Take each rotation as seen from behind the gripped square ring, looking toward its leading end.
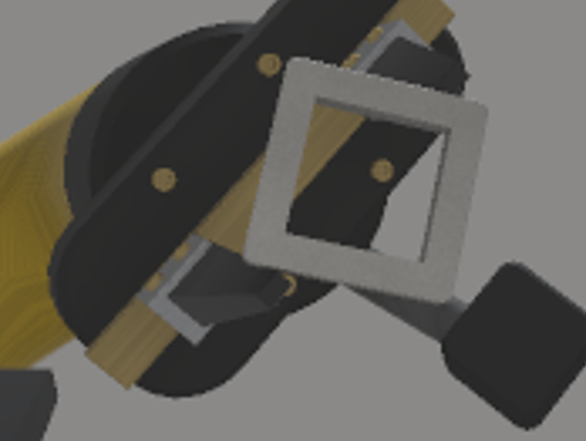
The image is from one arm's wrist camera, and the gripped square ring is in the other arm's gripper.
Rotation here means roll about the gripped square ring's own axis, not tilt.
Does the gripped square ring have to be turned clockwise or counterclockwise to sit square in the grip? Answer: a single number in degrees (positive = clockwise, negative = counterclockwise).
-28.0
